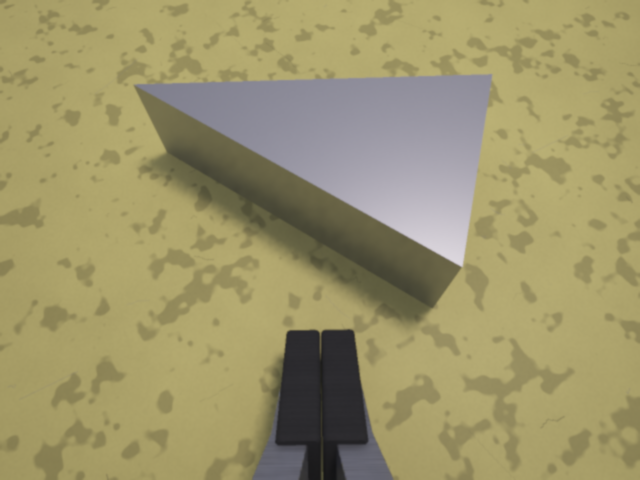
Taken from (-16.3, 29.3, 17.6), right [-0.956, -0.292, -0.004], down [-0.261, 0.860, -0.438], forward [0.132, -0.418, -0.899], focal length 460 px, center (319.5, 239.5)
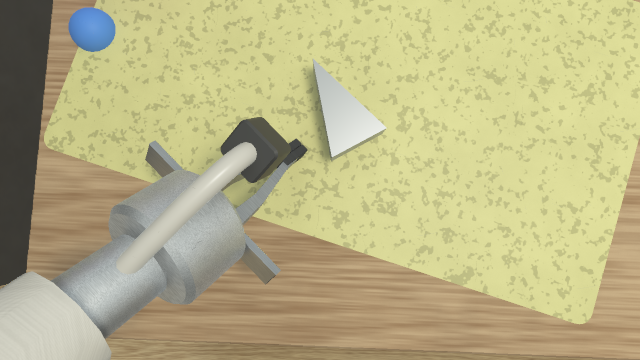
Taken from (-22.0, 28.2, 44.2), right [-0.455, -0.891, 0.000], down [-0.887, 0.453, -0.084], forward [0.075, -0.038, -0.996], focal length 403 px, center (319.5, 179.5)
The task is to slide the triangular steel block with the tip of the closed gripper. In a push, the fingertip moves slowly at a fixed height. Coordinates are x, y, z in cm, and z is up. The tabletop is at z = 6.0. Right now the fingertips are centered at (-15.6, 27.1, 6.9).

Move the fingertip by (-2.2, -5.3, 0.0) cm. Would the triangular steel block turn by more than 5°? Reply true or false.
true
